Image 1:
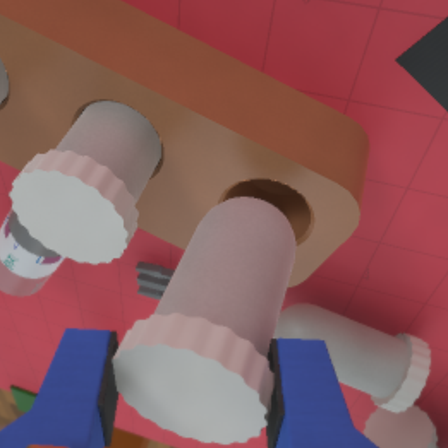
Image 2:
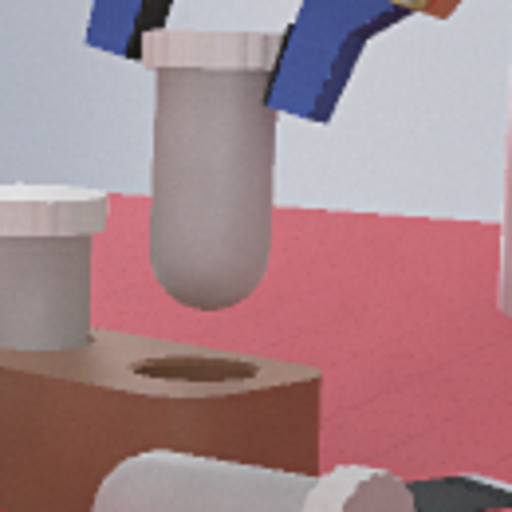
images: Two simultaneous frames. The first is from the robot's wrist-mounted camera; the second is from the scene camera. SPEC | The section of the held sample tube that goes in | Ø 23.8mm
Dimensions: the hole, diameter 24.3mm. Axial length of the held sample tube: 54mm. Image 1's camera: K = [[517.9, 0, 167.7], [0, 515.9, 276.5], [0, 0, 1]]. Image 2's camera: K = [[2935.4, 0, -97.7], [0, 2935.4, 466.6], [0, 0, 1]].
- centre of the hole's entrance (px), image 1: [264, 217]
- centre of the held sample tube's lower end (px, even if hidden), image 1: [255, 218]
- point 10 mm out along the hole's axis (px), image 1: [256, 242]
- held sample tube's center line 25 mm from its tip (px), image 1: [228, 287]
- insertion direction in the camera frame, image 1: [0.32, -0.74, 0.59]
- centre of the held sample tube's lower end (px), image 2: [207, 309]
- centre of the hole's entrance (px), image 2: [195, 368]
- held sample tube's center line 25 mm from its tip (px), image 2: [212, 182]
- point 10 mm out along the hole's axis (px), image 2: [196, 318]
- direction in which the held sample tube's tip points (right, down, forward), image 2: [-0.03, 0.99, 0.12]
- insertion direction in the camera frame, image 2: [-0.01, 0.98, 0.21]
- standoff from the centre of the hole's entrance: 10.3 mm
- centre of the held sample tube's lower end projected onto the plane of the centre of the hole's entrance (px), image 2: [205, 361]
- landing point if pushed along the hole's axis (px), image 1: [263, 191]
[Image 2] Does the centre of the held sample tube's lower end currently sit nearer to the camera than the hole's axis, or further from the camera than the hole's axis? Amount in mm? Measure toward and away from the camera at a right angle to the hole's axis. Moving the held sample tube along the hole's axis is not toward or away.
8.8 mm further
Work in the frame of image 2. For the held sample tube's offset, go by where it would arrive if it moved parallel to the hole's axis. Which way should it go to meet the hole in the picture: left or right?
Left
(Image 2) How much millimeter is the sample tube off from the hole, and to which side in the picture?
2.0 mm to the right
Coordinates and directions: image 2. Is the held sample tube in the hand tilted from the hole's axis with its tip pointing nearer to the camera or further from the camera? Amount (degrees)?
5 degrees nearer
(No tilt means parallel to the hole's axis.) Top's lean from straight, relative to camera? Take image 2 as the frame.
5° away from the camera.
